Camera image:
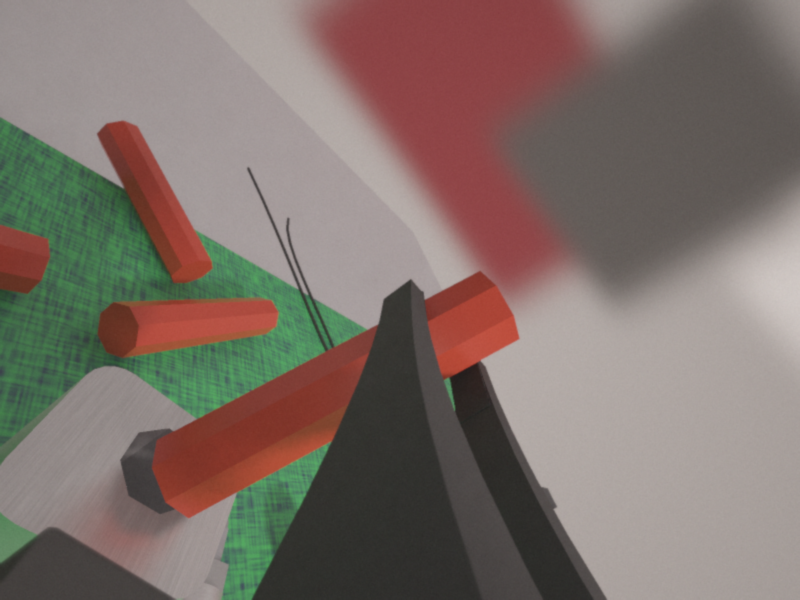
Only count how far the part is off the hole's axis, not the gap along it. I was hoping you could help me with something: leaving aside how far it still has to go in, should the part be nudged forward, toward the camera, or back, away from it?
back
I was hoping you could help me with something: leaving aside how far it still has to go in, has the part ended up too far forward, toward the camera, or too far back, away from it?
forward
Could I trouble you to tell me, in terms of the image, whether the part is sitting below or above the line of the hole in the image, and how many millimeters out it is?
Below, 5.1 mm
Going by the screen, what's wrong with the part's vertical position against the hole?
It's low
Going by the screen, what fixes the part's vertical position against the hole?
Bring it higher
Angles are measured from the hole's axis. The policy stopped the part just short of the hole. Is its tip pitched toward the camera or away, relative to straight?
Its tip is pitched toward the camera.
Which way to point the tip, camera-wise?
Away from the camera.
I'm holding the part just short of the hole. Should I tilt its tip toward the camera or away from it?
Away from the camera.
